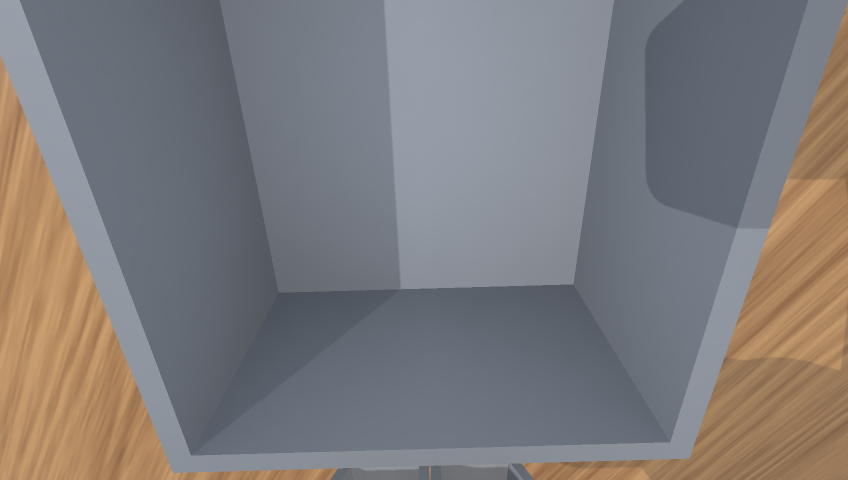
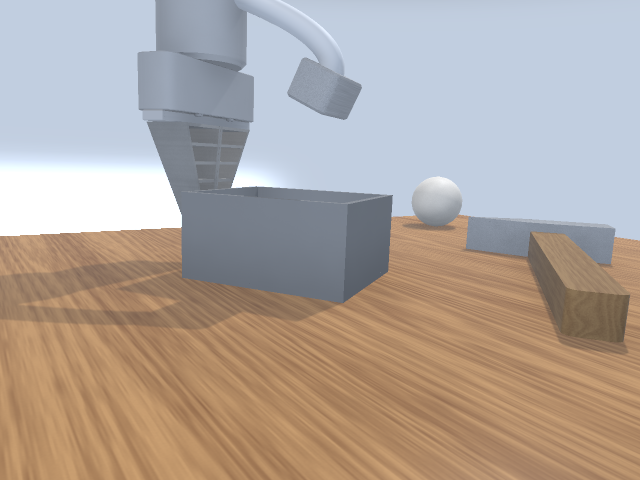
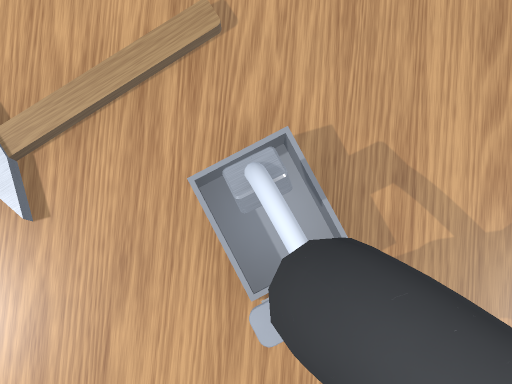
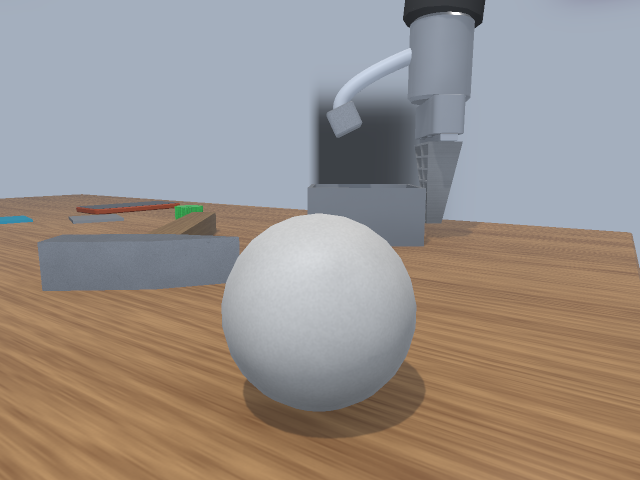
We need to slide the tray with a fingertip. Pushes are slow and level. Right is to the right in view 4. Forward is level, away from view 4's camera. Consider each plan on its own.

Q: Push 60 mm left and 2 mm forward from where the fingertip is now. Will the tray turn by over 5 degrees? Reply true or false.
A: false

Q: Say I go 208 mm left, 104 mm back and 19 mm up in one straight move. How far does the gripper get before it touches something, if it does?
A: About 7 mm

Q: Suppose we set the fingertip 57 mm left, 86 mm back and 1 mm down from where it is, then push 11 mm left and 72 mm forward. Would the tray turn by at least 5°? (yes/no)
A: no

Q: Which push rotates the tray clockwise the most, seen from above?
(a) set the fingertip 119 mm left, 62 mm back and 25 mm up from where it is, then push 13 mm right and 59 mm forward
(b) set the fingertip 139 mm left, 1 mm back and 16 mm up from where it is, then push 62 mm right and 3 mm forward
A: (a)

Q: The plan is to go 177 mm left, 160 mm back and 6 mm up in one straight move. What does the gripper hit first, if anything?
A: The tray

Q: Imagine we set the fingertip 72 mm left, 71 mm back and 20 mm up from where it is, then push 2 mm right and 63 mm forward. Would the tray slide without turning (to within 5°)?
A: Yes.
